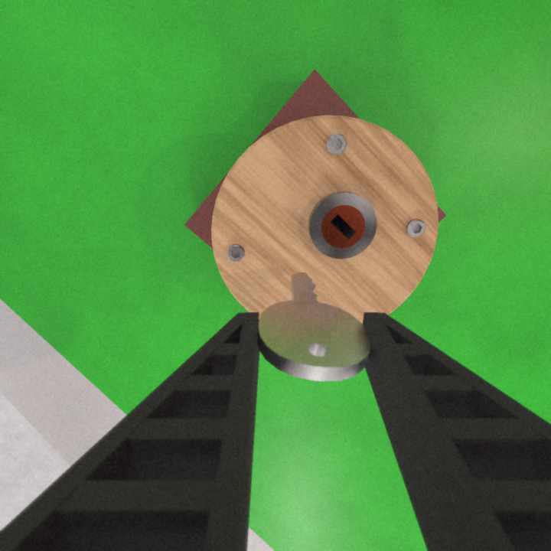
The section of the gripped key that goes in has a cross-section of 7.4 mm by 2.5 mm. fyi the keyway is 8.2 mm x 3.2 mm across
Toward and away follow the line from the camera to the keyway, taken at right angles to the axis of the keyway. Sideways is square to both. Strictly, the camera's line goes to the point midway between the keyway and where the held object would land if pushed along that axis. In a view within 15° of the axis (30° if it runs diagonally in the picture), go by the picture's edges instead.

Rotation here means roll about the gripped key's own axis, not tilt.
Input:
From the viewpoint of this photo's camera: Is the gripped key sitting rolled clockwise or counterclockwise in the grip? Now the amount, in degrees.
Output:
7° clockwise
